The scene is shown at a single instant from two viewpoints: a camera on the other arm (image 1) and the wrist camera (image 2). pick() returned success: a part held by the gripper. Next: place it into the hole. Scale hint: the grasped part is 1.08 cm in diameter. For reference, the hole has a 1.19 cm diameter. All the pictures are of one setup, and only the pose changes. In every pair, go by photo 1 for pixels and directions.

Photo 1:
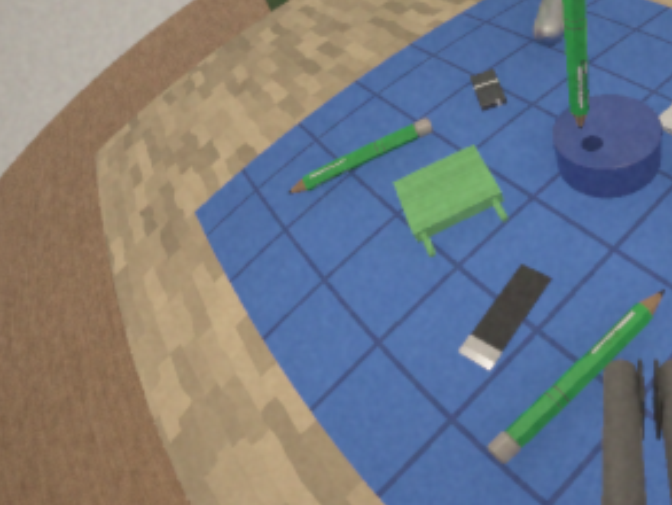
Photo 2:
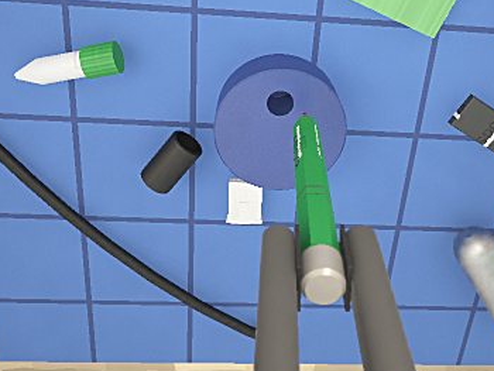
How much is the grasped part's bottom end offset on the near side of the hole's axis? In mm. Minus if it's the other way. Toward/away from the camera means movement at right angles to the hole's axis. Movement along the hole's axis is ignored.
-10.3
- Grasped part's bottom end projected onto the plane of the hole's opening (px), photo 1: x=581, y=131

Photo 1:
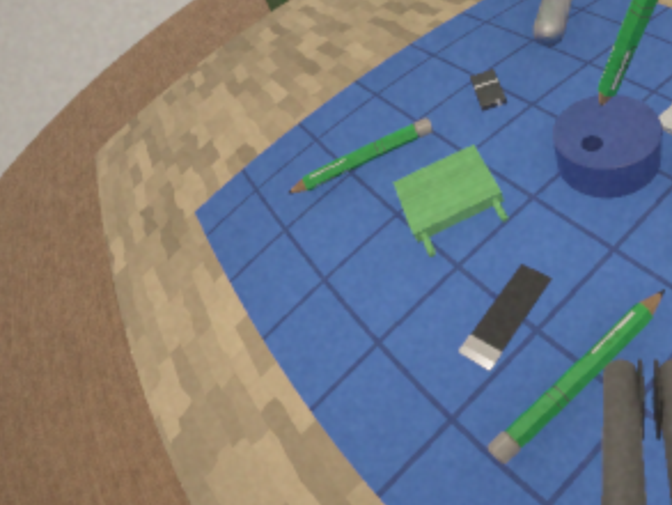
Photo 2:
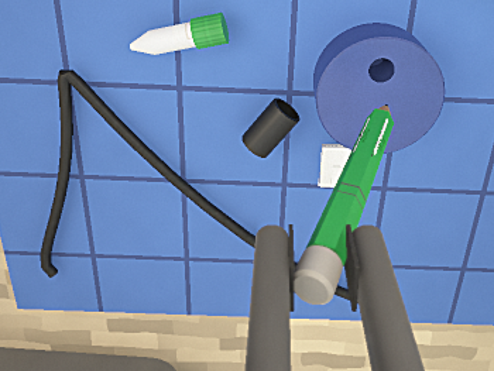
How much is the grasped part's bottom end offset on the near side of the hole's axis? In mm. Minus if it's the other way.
-5.4
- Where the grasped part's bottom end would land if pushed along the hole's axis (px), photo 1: x=602, y=135

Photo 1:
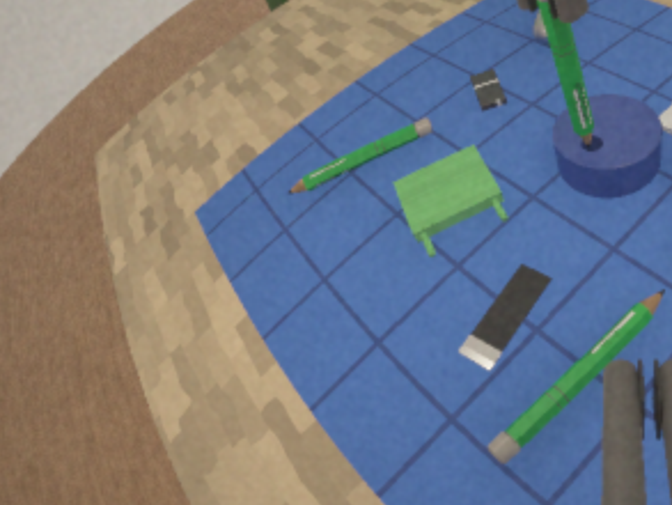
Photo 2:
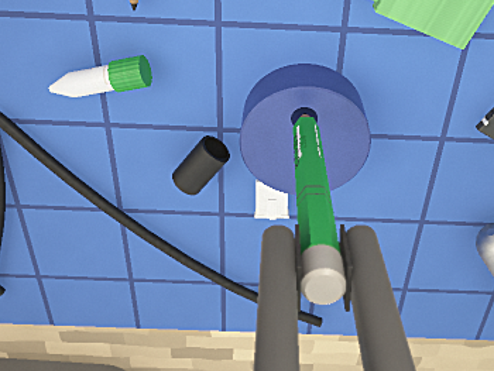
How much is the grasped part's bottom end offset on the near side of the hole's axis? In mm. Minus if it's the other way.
1.9
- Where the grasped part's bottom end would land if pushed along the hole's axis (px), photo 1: x=589, y=146

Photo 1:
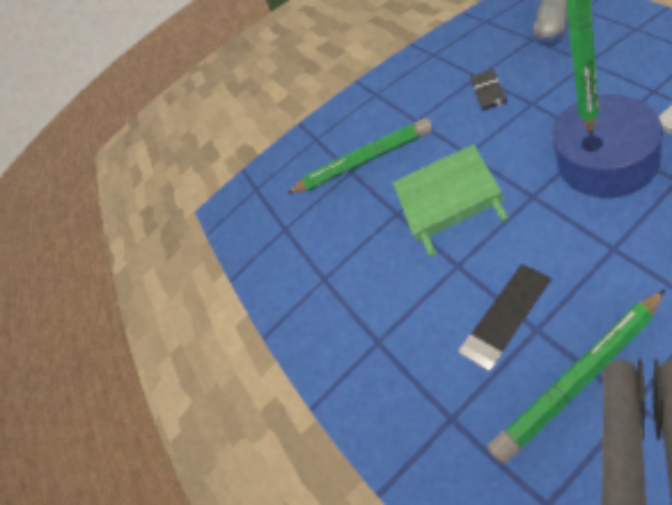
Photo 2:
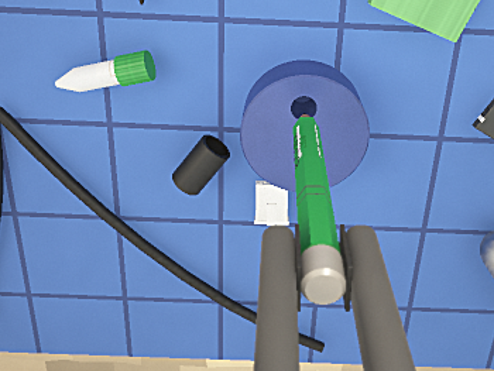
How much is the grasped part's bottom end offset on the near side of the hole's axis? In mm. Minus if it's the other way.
0.0
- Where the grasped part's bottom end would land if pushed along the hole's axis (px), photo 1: x=591, y=143

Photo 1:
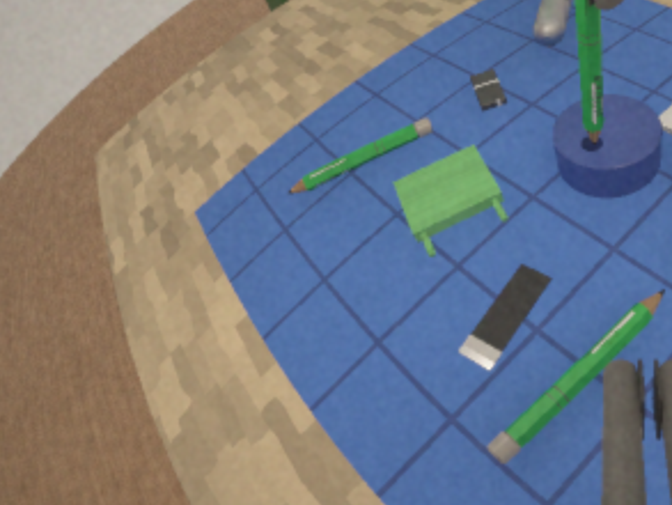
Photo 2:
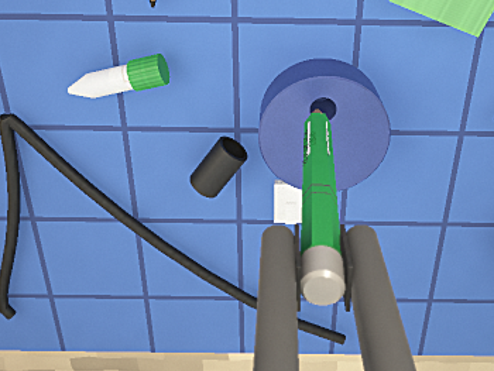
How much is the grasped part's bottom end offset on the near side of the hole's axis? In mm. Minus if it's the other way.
2.6
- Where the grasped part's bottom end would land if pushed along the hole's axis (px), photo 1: x=594, y=146
